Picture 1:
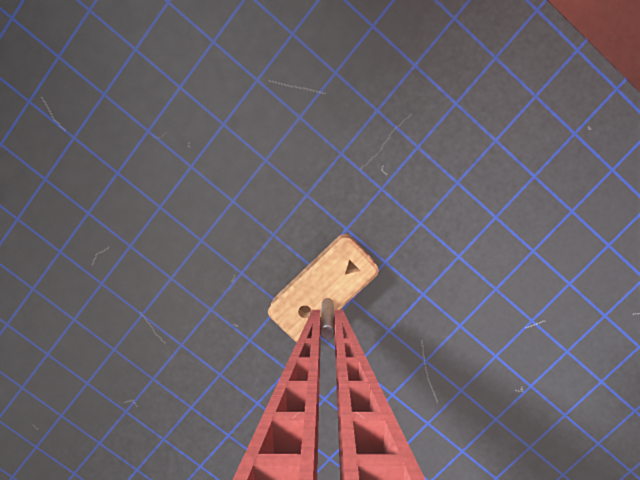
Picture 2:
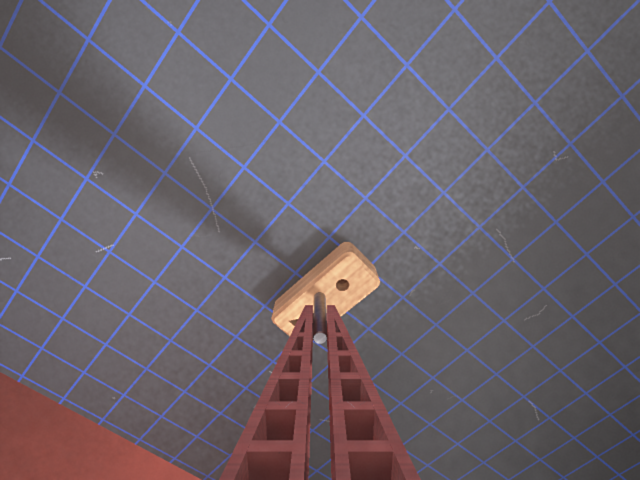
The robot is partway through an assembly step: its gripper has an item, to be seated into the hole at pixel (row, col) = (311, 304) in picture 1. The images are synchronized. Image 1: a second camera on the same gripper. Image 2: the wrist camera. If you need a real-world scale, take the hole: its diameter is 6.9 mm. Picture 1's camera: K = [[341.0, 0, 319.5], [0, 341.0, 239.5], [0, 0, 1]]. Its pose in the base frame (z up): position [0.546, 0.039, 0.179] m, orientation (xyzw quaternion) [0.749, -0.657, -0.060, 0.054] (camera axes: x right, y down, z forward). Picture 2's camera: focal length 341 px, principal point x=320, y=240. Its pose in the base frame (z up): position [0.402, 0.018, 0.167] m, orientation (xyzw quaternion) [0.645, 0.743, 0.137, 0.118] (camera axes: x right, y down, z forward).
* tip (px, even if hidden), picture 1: x=327, y=303
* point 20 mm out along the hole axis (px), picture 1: x=302, y=328
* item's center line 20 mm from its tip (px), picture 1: x=327, y=319
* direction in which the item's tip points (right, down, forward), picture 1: [0.02, -0.17, 0.99]
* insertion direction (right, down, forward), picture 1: [0.02, -0.16, 0.99]
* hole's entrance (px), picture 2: x=342, y=285
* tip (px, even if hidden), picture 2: x=319, y=296
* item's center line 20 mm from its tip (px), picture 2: x=319, y=319
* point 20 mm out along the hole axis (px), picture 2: x=345, y=306
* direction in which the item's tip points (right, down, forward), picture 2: [-0.01, -0.35, 0.94]
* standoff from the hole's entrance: 2.5 mm
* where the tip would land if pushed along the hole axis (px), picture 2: x=319, y=294
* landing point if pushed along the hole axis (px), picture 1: x=327, y=301

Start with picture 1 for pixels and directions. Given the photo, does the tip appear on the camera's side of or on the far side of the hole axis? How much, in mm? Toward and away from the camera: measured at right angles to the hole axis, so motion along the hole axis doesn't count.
6.4 mm to the camera's side

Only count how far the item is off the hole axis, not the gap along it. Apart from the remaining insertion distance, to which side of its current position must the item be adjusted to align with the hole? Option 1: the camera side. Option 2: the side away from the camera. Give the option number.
2

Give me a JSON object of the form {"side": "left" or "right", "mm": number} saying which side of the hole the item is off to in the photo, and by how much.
{"side": "right", "mm": 10.9}

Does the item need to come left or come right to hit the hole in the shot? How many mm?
Left, 10.9 mm

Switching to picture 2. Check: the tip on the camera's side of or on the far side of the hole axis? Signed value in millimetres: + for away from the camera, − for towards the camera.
4.5

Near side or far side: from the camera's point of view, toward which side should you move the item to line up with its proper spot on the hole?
Near side

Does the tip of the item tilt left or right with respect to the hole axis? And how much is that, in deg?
0°

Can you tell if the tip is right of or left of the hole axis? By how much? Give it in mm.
11.8 mm left

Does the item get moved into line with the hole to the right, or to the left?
right
